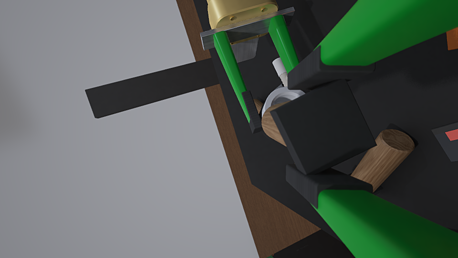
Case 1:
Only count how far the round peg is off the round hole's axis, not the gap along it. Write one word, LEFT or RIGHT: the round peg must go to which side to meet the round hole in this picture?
RIGHT

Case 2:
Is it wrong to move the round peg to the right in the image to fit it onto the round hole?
No

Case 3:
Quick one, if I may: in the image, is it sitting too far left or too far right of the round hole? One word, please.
left

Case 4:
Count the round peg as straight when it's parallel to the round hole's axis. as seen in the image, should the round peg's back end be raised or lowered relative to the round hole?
it should be raised.

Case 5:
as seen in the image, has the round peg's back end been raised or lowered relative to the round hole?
it's been lowered.

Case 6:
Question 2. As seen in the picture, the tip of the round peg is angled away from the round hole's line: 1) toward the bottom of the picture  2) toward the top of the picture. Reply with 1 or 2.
2

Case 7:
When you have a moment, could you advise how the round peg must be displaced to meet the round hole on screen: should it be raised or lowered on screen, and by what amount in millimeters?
Raised, 16.5 mm

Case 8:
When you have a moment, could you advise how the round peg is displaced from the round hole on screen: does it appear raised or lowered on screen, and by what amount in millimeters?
Lowered, 16.5 mm
